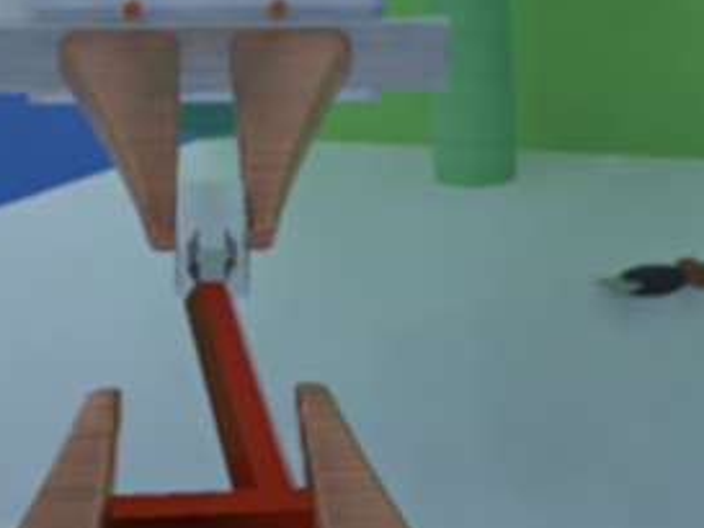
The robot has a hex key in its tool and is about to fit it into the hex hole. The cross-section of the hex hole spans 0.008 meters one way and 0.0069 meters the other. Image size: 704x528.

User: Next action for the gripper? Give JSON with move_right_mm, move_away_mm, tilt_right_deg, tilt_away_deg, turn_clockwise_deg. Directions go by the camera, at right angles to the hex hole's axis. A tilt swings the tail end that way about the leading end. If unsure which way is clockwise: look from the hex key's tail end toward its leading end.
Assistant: {"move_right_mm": 0.7, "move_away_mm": 1.5, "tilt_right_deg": -7, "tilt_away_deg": -1, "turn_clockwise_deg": -4}
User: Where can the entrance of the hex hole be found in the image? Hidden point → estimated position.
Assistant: (212, 270)
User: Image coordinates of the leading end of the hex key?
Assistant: (208, 299)
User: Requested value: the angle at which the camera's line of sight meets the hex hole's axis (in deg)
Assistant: 27.1 degrees
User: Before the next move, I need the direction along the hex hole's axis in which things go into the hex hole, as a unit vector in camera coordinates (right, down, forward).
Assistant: [-0.04, -0.39, 0.92]
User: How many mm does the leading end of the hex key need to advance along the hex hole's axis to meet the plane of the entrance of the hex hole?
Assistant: 12.1 mm
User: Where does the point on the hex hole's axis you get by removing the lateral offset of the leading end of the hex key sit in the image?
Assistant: (213, 308)
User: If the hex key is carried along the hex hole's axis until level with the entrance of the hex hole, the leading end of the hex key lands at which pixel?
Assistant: (207, 261)
